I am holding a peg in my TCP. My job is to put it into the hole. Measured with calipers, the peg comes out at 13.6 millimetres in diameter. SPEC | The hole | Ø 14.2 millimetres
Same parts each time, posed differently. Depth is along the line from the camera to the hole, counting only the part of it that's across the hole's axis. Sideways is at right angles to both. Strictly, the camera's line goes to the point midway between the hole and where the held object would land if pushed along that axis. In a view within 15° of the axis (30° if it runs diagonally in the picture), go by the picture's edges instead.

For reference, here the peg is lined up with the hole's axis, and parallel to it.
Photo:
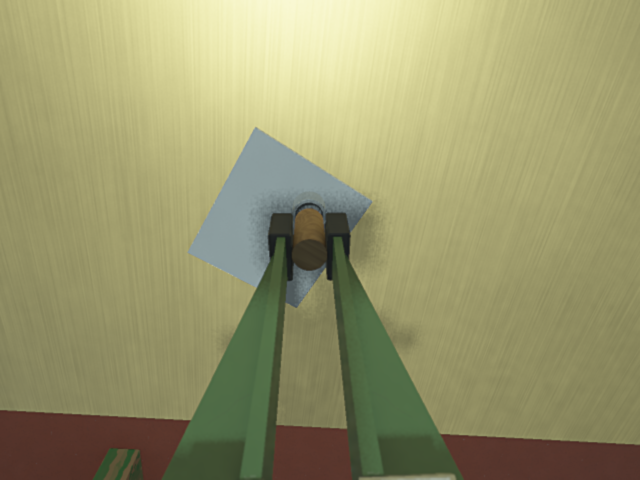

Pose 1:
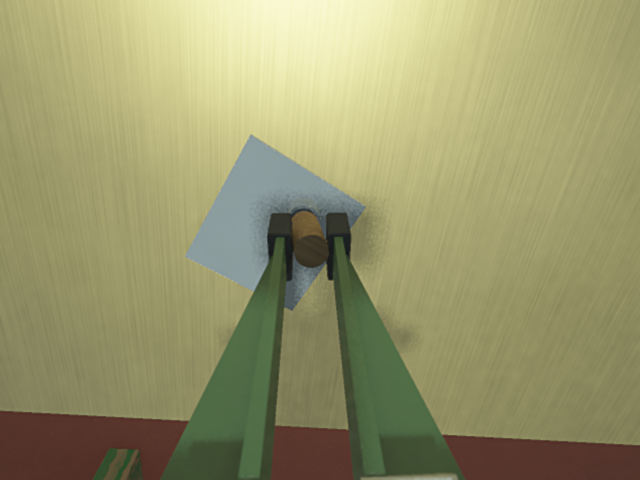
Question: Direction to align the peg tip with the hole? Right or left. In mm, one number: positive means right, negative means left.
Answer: -1
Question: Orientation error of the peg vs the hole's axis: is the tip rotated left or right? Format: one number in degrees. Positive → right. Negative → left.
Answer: -4
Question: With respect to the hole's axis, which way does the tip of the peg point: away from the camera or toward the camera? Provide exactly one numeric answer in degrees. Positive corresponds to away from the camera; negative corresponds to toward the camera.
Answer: 5
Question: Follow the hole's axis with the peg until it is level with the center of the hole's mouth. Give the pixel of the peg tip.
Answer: [304, 217]

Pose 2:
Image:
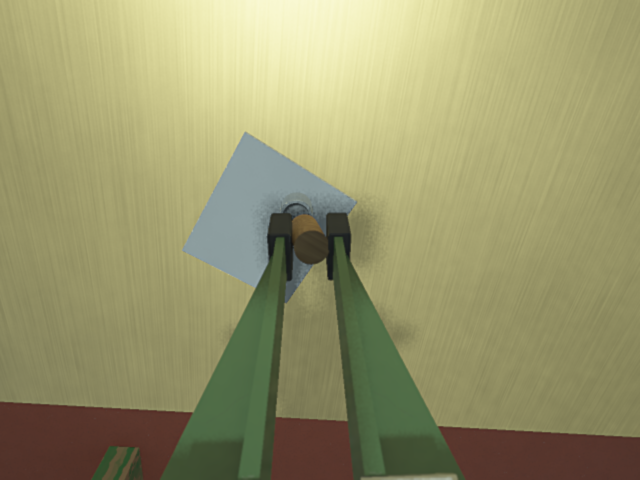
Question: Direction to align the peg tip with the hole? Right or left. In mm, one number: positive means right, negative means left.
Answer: -5
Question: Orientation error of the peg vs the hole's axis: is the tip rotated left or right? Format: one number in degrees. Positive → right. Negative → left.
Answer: -4
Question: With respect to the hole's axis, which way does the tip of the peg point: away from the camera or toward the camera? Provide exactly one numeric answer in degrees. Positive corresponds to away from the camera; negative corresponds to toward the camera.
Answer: 10
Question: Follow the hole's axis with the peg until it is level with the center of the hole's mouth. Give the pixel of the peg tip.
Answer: [304, 215]

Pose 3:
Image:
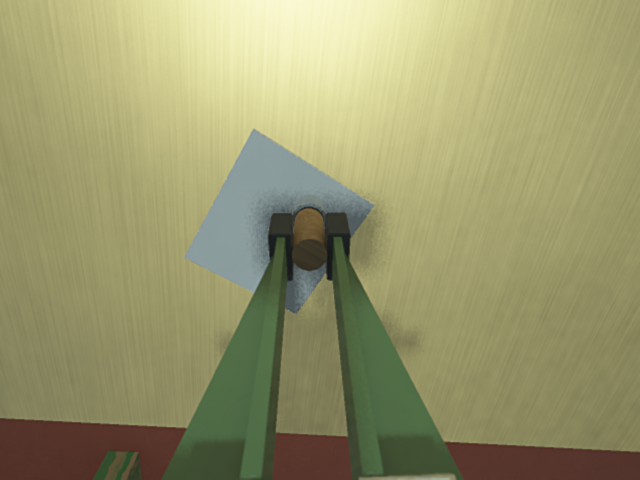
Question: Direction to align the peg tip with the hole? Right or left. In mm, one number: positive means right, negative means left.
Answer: 0
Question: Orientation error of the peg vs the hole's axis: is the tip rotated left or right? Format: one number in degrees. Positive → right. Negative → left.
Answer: 0
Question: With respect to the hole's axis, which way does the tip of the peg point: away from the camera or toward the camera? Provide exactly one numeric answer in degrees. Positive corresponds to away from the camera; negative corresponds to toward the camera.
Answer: 0
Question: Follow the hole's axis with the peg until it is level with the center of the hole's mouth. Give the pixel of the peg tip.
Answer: [308, 220]

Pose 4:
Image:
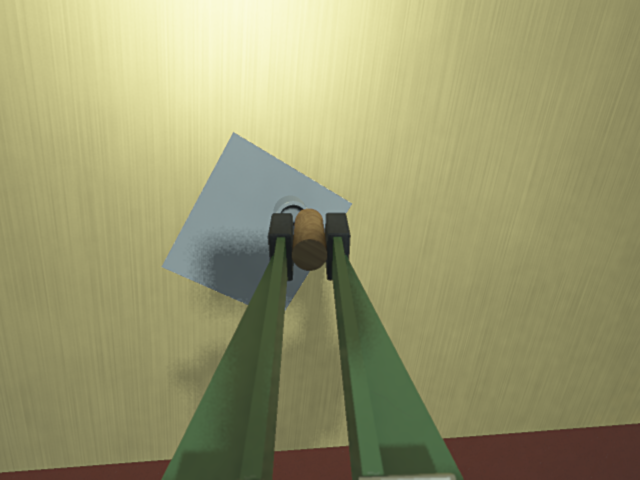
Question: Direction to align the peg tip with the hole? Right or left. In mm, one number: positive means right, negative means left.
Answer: -6
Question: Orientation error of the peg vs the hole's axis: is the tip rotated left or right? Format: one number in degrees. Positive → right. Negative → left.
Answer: 10
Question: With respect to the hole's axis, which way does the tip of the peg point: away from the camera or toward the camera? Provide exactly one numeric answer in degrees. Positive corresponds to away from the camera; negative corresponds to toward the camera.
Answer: -1
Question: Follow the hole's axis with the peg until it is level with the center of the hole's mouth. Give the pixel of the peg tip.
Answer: [306, 218]

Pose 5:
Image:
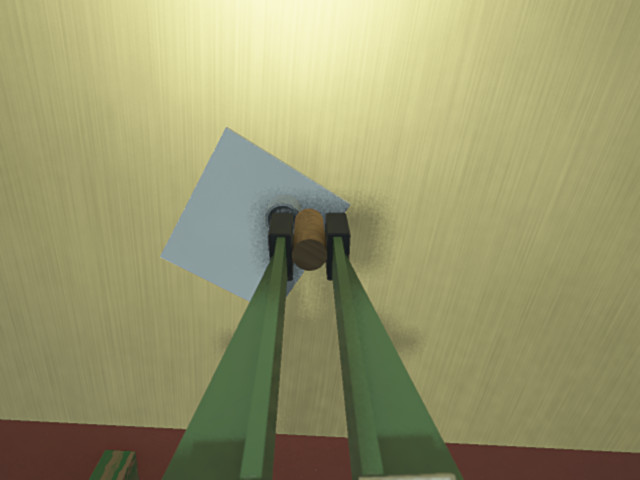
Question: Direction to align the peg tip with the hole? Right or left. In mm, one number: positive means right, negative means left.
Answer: -13
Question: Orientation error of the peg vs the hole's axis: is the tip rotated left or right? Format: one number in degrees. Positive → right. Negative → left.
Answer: 0
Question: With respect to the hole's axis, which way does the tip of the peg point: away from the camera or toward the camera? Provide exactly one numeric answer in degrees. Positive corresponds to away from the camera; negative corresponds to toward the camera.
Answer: 0
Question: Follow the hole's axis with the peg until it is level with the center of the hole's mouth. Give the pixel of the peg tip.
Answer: [309, 220]
